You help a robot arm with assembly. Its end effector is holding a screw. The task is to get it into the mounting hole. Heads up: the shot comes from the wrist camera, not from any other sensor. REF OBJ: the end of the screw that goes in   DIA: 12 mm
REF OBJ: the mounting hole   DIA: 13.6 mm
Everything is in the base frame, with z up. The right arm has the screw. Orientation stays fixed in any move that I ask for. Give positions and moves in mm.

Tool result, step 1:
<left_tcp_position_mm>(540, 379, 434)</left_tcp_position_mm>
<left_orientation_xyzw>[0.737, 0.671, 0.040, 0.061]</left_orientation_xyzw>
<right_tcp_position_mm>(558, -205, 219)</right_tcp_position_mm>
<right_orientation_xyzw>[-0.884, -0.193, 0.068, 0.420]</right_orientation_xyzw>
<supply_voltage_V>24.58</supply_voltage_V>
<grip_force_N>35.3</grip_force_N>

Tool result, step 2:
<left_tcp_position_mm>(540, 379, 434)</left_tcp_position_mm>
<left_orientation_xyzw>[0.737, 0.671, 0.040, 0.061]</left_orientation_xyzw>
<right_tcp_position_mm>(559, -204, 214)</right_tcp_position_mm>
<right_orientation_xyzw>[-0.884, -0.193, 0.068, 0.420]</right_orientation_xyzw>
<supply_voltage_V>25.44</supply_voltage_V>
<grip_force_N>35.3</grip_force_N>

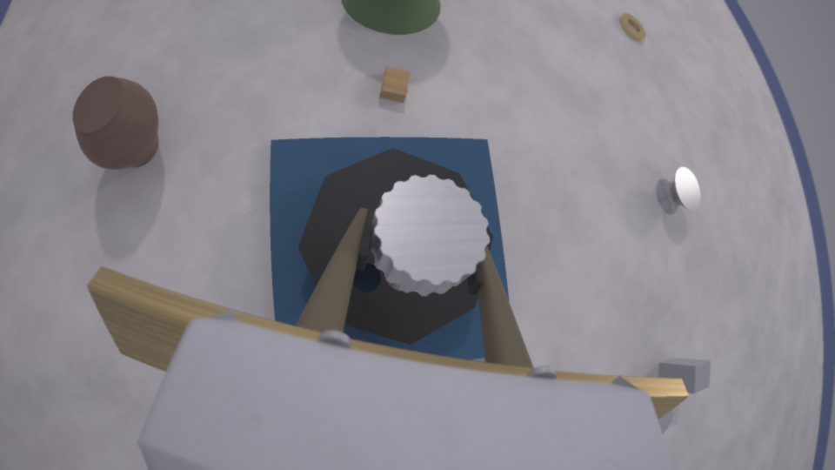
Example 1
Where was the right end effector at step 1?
(558, -205, 219)
